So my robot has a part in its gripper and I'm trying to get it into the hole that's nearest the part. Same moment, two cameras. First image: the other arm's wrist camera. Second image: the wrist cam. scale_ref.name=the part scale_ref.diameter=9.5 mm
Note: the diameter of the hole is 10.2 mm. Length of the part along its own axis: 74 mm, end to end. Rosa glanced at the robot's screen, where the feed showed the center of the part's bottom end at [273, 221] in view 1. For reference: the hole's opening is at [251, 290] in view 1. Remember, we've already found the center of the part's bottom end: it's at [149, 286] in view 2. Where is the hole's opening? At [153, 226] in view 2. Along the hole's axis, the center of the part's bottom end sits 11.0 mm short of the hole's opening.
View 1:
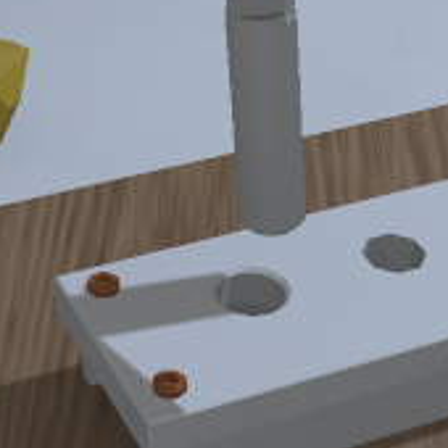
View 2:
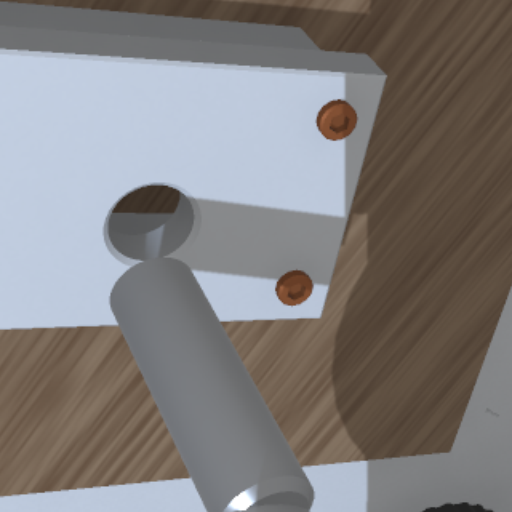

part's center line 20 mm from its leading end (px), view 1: [265, 98]
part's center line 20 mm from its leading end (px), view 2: [216, 416]
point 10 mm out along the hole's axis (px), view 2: [177, 274]
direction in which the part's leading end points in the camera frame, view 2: [-0.43, -0.64, 0.63]
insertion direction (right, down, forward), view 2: [-0.39, -0.58, 0.72]
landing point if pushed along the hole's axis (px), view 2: [124, 233]
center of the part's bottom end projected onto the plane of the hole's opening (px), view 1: [268, 281]
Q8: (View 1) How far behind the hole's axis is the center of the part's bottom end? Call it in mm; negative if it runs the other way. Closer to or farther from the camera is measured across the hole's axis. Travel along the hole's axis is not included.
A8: 2.4
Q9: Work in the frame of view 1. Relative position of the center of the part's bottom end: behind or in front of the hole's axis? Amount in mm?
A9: behind, 2.4 mm
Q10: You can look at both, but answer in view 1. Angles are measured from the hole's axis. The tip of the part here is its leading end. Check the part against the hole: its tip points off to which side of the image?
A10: Right
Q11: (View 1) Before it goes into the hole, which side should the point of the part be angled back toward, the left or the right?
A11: It should be angled back toward the left.
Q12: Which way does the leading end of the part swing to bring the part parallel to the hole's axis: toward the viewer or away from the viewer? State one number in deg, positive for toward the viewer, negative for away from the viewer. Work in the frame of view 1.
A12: -3
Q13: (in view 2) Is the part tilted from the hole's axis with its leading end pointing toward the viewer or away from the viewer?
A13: toward
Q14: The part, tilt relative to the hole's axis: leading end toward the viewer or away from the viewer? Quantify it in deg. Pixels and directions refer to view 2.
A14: toward, 7 degrees
